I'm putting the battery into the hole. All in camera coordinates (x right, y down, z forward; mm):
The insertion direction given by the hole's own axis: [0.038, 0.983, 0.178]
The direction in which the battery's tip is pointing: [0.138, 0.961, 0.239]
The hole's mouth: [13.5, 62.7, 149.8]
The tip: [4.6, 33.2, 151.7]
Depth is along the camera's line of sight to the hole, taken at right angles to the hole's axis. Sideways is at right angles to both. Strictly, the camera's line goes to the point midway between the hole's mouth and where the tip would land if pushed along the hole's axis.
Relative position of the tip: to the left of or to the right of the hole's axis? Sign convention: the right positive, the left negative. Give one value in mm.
-8.1

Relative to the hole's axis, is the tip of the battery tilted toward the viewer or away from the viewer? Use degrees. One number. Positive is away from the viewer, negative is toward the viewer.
+4

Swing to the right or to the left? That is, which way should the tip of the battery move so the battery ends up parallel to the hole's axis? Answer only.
Left

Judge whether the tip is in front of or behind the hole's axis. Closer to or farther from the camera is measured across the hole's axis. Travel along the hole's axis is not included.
Behind
